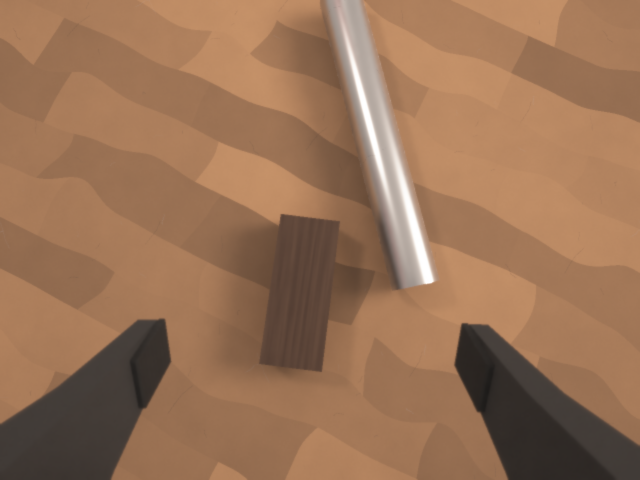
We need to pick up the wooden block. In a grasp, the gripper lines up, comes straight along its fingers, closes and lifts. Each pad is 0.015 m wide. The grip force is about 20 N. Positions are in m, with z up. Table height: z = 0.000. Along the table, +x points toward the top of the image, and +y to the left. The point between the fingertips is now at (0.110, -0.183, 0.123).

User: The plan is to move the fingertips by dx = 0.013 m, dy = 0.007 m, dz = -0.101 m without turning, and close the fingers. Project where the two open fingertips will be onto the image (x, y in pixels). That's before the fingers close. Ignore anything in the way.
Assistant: (225, 298) and (376, 300)

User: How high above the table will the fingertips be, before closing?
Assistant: 0.022 m

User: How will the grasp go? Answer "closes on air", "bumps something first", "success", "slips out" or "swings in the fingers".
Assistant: success

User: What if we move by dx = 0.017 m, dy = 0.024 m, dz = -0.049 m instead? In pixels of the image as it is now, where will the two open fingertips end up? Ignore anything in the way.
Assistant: (155, 285) and (354, 288)

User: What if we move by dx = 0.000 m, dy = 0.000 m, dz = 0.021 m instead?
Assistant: (135, 349) and (489, 353)

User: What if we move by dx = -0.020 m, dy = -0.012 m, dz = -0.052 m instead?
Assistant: (242, 377) and (442, 379)

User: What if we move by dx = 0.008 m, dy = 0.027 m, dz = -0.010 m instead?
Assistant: (94, 310) and (359, 314)

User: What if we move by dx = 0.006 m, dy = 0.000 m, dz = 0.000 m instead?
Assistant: (170, 319) and (456, 324)

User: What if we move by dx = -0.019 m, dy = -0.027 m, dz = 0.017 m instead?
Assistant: (253, 427) and (599, 431)

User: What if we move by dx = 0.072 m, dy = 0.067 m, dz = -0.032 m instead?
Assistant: (38, 143) and (250, 147)
